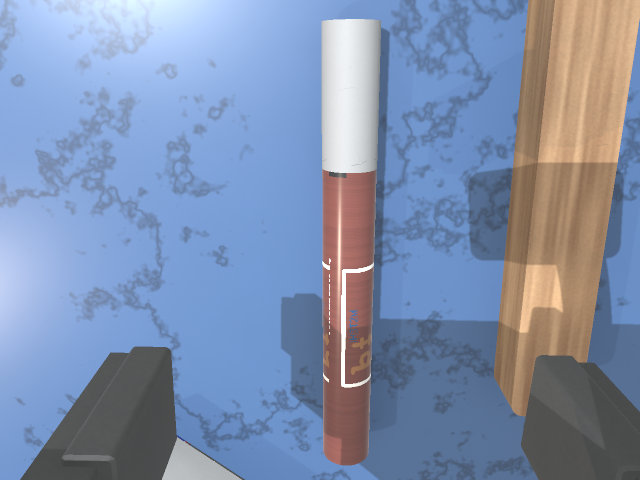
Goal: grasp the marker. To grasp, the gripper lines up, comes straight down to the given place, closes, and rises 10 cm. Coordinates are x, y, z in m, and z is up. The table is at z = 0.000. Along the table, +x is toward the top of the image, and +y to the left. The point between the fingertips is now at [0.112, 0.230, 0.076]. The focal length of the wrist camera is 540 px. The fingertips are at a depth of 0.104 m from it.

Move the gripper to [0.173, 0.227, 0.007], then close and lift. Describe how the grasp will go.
It's held firmly, and lifts cleanly.
